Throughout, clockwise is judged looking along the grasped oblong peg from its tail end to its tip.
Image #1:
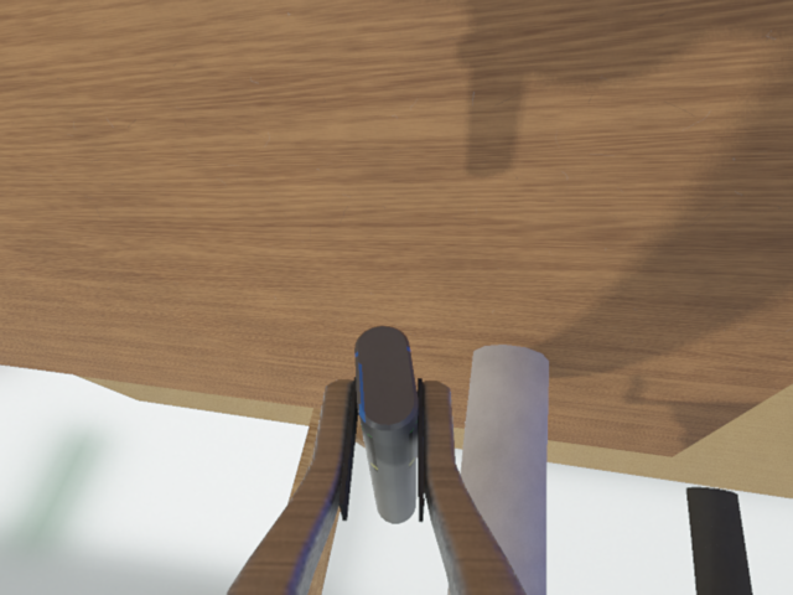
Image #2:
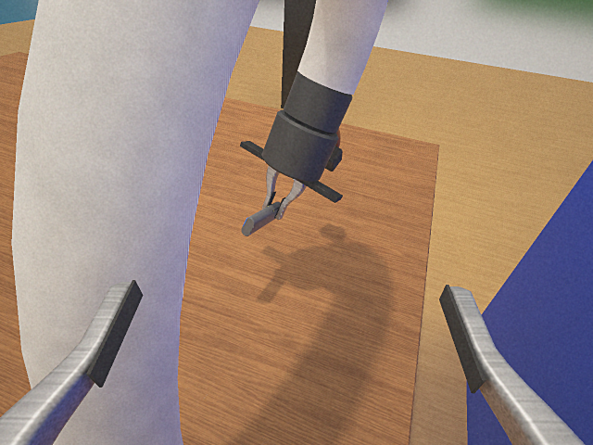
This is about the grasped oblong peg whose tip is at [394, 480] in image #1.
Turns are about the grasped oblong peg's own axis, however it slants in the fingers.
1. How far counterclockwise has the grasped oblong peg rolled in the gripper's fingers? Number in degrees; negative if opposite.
8
